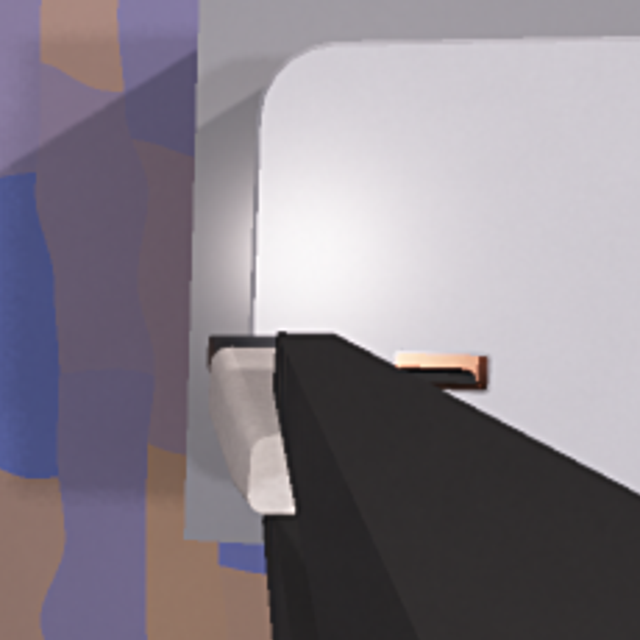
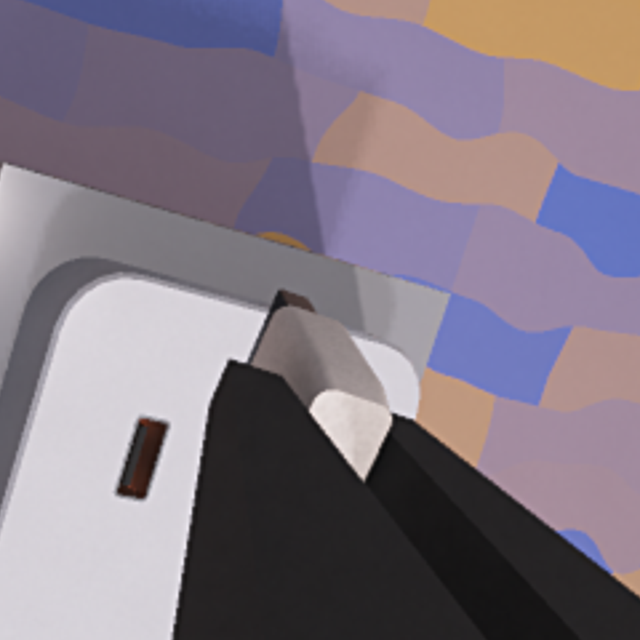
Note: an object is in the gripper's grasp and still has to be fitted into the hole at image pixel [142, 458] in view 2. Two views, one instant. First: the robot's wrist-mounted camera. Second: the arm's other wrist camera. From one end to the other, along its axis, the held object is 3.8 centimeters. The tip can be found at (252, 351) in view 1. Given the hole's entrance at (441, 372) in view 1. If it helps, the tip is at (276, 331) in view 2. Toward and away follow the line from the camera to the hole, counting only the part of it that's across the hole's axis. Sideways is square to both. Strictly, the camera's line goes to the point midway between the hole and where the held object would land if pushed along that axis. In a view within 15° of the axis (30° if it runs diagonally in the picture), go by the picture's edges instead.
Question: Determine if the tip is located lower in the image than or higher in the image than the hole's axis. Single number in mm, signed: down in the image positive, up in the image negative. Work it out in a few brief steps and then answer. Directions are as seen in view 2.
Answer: Tip at (276, 331), hole at (142, 458)
Gap along the axis ≈ 19.8 mm
Pushed straight in, it lands at (212, 303)
Its miss has a component of 169.4 px up in the image
Scale that way ≈ 6.54 px/mm
Offset = 169.4 / 6.54 = 25.9 mm
Answer: -25.9
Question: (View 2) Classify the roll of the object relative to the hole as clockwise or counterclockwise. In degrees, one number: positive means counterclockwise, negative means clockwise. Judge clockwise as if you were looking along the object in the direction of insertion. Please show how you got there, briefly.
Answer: Across its tip, its midline runs from (259, 369) to (293, 292)
Matched to the hole, that would run from (260, 370) to (293, 292)
So it's rolled about 1° clockwise
Answer: -1
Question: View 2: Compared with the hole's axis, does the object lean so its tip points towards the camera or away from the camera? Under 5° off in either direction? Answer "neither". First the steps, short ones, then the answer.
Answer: Tip at (276, 331)
30 mm back along its center line: (320, 419)
If it were straight, that would be at (403, 387)
The difference has a component of 44.3 px towards the camera
At about 7.12 px/mm, that's 44.3 / 7.12 = 6.2 mm
Its rear end leans asin(6.2 / 30) = 12° that way, so its tip points away from the camera
Answer: away
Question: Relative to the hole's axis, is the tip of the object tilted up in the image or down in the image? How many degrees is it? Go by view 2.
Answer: 16° up
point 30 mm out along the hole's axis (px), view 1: (465, 393)
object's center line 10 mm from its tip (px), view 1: (265, 378)
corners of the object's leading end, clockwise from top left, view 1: (208, 334), (299, 335), (296, 367), (206, 366)
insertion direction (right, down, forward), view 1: [0.22, -0.08, 0.97]
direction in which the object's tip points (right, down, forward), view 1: [0.01, -0.35, 0.93]
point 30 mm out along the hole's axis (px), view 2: (231, 528)
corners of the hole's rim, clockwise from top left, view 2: (139, 417), (168, 423), (144, 499), (115, 494)
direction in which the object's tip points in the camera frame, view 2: [0.01, -0.35, 0.93]
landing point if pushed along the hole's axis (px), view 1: (258, 341)
